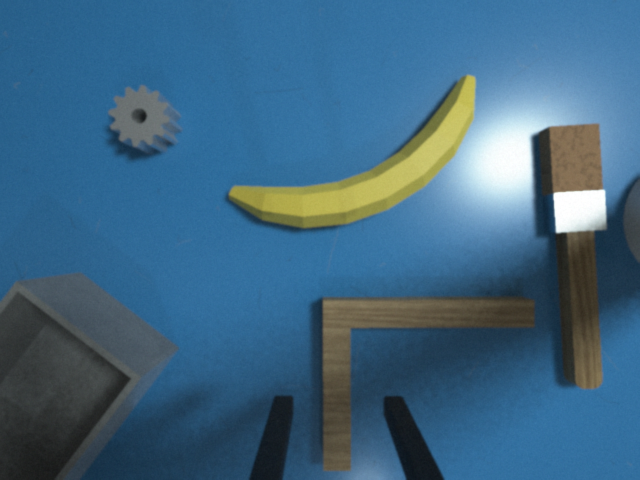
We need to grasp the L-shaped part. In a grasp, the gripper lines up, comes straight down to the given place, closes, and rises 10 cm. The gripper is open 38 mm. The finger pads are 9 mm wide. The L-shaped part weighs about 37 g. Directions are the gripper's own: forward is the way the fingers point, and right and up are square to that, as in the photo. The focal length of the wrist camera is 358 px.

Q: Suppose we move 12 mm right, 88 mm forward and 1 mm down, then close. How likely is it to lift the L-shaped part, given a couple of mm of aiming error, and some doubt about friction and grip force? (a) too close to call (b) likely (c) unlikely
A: a
